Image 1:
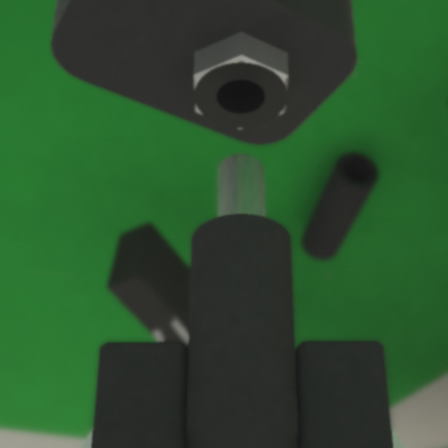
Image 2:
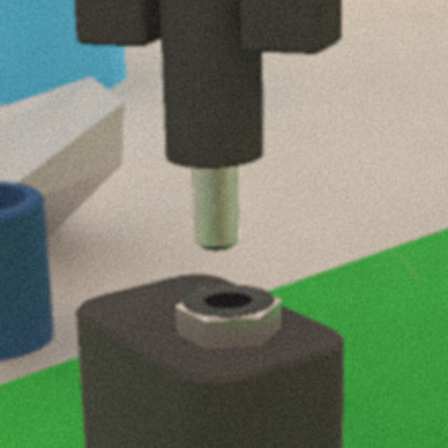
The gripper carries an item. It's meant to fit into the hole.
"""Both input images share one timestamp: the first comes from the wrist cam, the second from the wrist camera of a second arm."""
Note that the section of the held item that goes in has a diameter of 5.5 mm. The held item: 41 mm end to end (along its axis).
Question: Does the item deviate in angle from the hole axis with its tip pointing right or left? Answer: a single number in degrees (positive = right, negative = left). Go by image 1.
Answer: 0.0

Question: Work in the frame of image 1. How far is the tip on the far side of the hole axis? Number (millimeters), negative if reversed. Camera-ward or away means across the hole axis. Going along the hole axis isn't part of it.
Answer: 2.8
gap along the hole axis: 7.9 mm
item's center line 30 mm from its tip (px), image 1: (242, 399)
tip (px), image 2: (216, 245)
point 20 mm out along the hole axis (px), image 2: (224, 140)
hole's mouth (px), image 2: (228, 300)
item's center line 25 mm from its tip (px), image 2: (211, 33)
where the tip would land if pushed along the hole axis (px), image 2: (218, 308)
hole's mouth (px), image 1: (240, 96)
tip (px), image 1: (240, 163)
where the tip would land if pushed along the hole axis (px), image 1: (240, 112)
